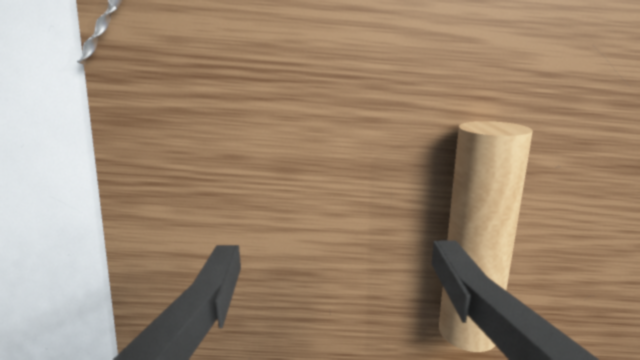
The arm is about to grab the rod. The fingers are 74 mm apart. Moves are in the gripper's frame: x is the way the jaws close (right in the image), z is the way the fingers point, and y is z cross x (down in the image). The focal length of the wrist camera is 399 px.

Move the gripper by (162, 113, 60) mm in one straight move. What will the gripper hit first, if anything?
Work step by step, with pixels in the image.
Path of the gripper's tip: (336, 254) to (589, 358)
Height above the table: 100 mm to 40 mm
Nothing is in the way.
Answer: Nothing
